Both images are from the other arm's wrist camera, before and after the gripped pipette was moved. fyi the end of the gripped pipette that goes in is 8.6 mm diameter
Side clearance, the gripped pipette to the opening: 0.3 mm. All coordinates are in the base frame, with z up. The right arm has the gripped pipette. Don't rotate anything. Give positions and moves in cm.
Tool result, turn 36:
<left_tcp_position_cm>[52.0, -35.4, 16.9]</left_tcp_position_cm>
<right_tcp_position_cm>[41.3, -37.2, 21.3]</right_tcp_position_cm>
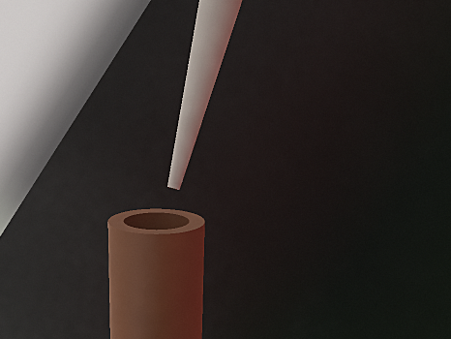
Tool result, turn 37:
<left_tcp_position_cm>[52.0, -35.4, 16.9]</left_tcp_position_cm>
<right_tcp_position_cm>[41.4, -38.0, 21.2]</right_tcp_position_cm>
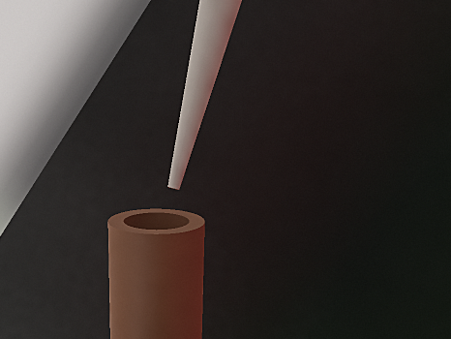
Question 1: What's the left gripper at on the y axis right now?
-35.4 cm
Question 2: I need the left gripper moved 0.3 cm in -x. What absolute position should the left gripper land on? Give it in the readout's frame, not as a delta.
[51.7, -35.4, 16.9]
